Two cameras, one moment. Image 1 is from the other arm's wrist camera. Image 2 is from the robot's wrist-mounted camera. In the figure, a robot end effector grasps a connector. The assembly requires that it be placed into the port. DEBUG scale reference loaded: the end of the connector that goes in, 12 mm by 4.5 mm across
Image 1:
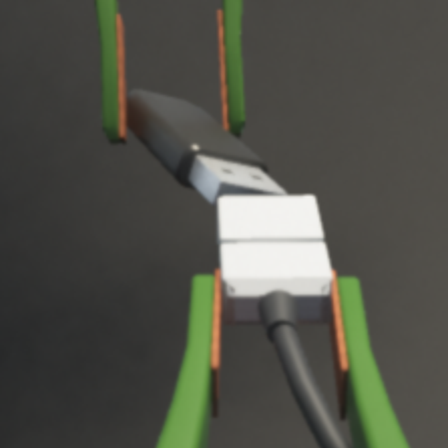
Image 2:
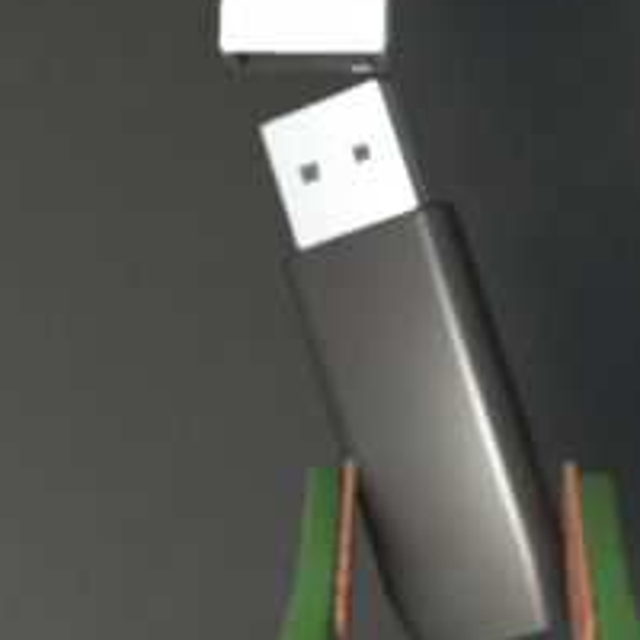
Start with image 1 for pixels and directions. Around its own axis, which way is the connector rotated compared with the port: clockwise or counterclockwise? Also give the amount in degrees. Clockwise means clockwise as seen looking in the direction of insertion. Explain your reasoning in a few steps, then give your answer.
Across its leading end, its midline runs from [246, 213] to [255, 186]
Matched to the port, that would run from [251, 213] to [250, 186]
So it's rolled about 20° counterclockwise
So: counterclockwise, 20 deg
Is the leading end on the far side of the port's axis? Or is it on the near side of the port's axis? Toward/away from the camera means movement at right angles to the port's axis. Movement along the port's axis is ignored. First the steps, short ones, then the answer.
Image 1: leading end at [250, 200], port at [266, 216]
Image 2: leading end at [326, 104], port at [305, 60]
Let g be the gap along the axis, d the offset away from image 1's camera, and s the offset to the right in image 1
s ≈ -2.0 mm
In image 1 it looks 2.9 mm out along the axis: 0.47 g - 0.88 d - 0.01 s = 2.9
In image 2 it looks 4.0 mm out along the axis: 0.96 g + 0.27 d - 0.01 s = 4.0
Solving: g = 4.4 mm, d = -0.9 mm
So: near side
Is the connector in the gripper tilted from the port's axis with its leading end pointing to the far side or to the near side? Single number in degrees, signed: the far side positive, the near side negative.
-3
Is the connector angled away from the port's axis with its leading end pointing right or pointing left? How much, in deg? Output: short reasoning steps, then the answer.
Leading end at [250, 200]
30 mm back along its center line: [188, 140]
If it were straight, that would be at [242, 123]
The difference has a component of 55.2 px left
At about 5.55 px/mm, that's 55.2 / 5.55 = 9.9 mm
Its back end leans asin(9.9 / 30) = 19° that way, so its leading end points right
So: right, 19 deg
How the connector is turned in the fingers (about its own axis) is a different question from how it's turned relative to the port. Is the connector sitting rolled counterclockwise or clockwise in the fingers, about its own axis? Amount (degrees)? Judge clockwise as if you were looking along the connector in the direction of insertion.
counterclockwise, 22 deg
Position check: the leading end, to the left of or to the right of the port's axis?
left
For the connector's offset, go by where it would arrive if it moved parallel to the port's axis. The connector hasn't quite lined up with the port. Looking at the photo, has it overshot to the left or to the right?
It has overshot to the left.
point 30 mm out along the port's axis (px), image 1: [255, 136]
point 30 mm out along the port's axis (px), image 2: [294, 389]
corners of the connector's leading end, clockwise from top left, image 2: [259, 126], [375, 79], [393, 82], [279, 128]
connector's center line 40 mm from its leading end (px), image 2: [465, 536]
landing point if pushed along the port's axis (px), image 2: [327, 58]
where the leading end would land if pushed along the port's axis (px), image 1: [252, 213]
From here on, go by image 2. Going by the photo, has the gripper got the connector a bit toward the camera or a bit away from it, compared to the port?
A bit toward the camera, 0.8 mm.
